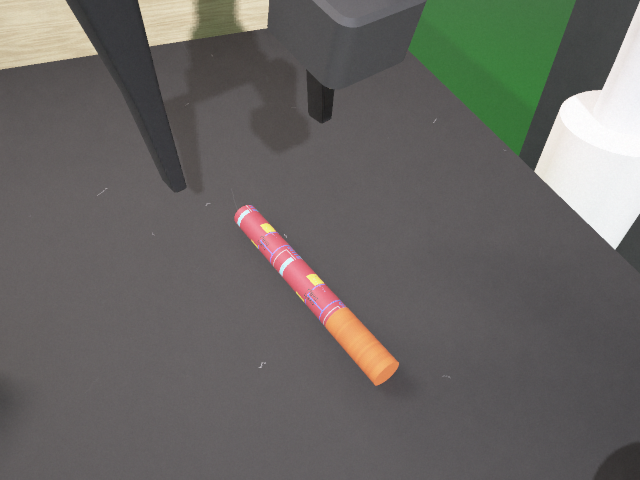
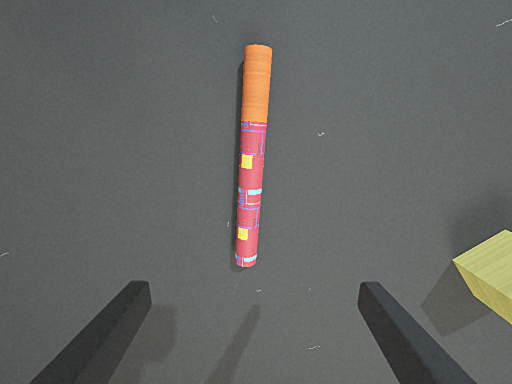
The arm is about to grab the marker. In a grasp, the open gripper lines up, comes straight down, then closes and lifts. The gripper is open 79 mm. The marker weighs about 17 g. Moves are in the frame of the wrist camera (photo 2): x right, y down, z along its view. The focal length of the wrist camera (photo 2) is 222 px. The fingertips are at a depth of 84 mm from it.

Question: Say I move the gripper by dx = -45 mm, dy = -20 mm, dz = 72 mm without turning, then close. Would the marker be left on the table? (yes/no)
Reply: yes

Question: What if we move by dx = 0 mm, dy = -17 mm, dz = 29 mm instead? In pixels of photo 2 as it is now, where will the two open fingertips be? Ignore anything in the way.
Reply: [177, 234] and [332, 235]

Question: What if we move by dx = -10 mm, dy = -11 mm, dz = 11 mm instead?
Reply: [140, 256] and [324, 257]

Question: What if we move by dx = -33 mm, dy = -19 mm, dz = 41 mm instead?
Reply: [126, 225] and [266, 226]
